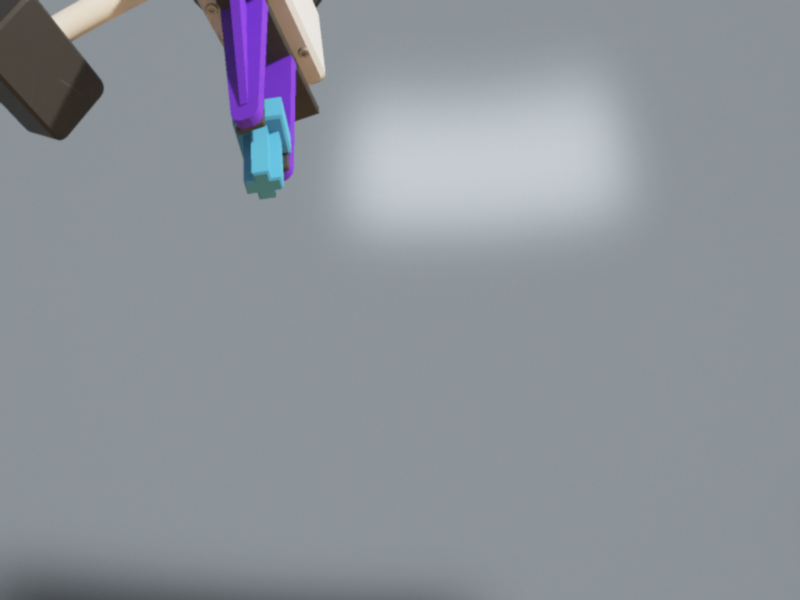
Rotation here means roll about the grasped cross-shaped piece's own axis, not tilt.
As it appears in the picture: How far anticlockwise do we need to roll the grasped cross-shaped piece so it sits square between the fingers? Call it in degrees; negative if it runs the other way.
+12

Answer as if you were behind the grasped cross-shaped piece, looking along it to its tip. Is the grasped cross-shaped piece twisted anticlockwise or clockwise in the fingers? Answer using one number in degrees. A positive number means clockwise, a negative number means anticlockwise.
-12

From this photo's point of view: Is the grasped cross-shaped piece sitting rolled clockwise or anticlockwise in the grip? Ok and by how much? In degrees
clockwise, 12°

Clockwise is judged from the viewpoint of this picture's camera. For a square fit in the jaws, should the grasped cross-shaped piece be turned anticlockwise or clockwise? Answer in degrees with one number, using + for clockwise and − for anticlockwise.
-12
